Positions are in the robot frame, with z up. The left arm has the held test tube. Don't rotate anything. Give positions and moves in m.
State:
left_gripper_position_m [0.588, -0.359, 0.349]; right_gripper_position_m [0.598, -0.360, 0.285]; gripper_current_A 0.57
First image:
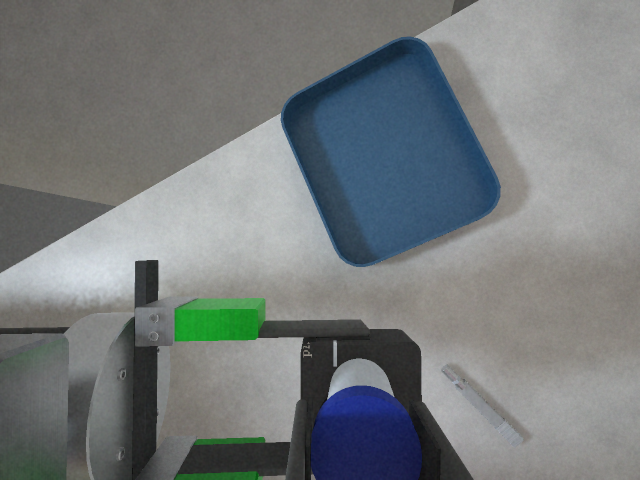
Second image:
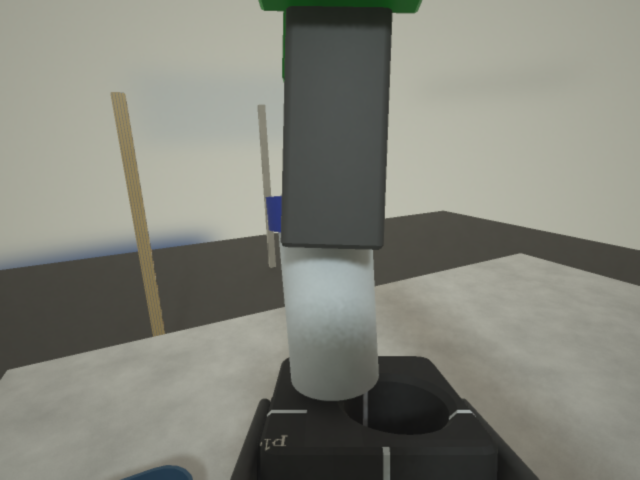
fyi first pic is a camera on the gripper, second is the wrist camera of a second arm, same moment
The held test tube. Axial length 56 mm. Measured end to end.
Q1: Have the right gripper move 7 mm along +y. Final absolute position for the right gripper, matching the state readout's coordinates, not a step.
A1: [0.598, -0.353, 0.285]
